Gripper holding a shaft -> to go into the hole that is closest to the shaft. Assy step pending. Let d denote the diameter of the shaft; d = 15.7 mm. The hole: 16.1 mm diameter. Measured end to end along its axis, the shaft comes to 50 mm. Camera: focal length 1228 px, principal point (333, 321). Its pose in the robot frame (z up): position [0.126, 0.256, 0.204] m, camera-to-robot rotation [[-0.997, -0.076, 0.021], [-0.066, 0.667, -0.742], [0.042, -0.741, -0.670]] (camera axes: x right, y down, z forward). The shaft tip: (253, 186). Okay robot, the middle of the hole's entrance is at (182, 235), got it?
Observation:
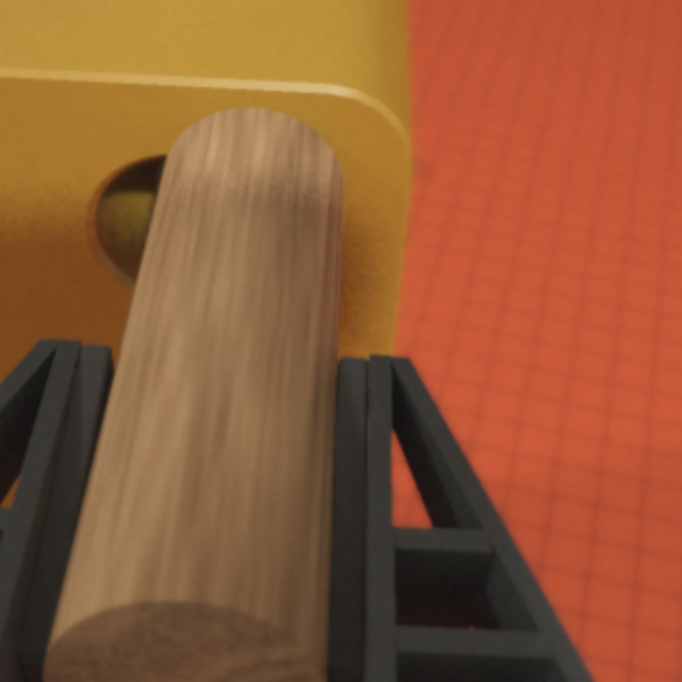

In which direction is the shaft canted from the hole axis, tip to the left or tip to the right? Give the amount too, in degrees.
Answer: 0°
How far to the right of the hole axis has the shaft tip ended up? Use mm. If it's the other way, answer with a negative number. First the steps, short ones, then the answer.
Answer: Tip at (253, 186), hole at (182, 235)
Gap along the axis ≈ 0.5 mm
Pushed straight in, it lands at (253, 183)
Its miss has a component of 62.4 px to the right
Scale that way ≈ 11.29 px/mm
Offset = 62.4 / 11.29 = 5.5 mm
Answer: 5.5
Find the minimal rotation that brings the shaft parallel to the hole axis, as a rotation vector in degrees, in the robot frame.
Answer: [-2, 0, 0]
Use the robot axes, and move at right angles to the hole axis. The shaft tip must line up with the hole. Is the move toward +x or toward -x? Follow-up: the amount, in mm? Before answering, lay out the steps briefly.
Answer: Move to the right ≈ -5.5 mm, along [-0.99, -0.04, -0.15]
Move further from the camera ≈ 7.0 mm, along [0.15, 0.01, -0.99]
x: -5.5 × -0.99 + 7.0 × 0.15 = 6.5 mm
Answer: +x, 6.5 mm
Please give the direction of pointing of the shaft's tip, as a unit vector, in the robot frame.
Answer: [0.04, -1.00, -0.04]
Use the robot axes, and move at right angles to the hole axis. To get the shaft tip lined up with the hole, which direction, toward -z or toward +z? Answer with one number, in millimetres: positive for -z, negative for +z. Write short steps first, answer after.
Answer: Move to the right ≈ -5.5 mm, along [-0.99, -0.04, -0.15]
Move further from the camera ≈ 7.0 mm, along [0.15, 0.01, -0.99]
z: -5.5 × -0.15 + 7.0 × -0.99 = -6.1 mm
Answer: 6.1
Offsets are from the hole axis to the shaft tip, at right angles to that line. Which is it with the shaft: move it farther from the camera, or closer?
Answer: Move it farther from the camera, 7.0 mm.
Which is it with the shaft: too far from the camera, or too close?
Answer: Too close to the camera, 7.0 mm.
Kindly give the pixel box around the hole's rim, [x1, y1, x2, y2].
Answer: [93, 161, 270, 301]
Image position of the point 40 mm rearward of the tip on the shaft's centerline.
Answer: (204, 544)
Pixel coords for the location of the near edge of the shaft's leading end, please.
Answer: (267, 109)
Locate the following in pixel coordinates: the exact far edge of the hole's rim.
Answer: (173, 300)
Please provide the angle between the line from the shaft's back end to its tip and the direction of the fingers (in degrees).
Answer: 9°
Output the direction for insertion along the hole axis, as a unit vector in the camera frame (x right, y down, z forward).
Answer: [0.03, -0.67, 0.74]
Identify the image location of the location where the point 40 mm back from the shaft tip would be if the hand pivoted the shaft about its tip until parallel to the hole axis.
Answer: (206, 560)
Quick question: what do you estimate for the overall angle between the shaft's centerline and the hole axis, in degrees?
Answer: 2°
